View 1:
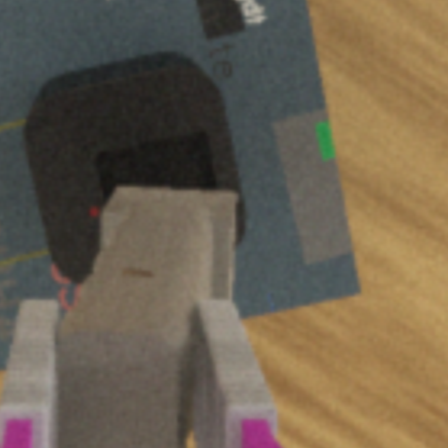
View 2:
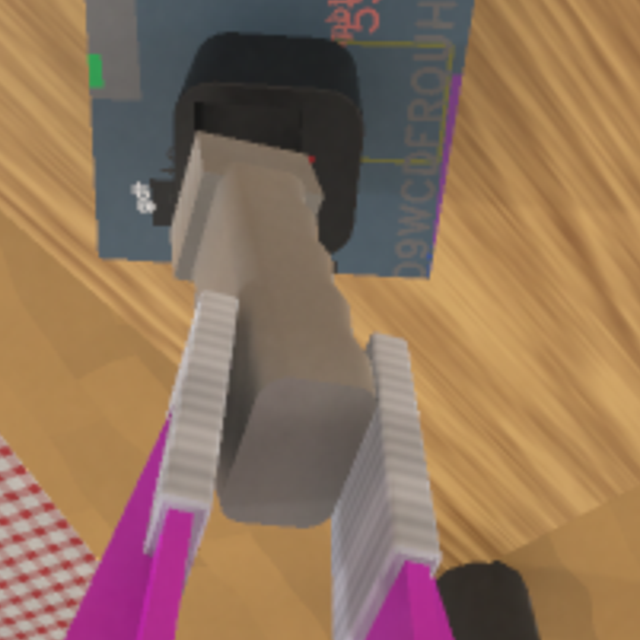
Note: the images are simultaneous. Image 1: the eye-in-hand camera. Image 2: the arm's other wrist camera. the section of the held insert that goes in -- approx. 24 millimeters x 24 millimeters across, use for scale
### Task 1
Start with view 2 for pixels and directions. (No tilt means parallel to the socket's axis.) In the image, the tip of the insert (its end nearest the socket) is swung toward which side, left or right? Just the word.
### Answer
left
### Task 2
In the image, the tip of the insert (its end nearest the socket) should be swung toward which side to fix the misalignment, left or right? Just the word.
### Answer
right
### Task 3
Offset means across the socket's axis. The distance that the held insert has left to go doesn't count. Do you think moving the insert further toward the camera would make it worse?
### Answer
Yes
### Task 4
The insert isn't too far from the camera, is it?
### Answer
No, it isn't.
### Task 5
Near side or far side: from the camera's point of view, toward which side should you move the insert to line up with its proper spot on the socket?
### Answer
Far side
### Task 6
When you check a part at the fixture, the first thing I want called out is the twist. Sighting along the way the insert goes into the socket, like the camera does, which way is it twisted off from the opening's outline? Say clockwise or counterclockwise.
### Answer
clockwise
